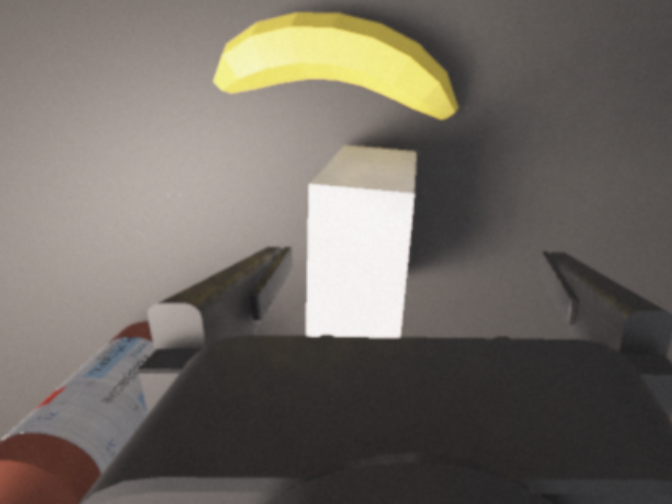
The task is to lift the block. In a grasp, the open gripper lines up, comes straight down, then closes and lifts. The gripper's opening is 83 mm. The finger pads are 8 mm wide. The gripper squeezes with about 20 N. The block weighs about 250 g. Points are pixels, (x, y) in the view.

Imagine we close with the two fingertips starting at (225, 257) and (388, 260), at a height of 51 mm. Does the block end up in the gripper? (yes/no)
no
